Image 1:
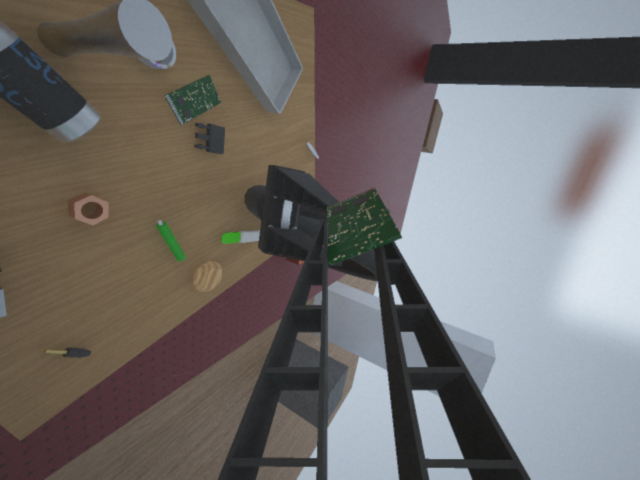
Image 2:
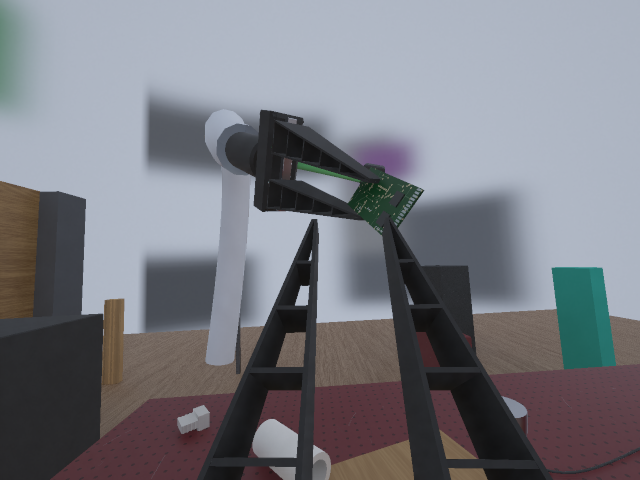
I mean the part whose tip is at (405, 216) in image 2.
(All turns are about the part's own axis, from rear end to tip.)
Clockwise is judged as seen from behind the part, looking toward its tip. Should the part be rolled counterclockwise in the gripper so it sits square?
no
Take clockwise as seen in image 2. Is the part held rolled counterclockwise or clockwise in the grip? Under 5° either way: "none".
clockwise
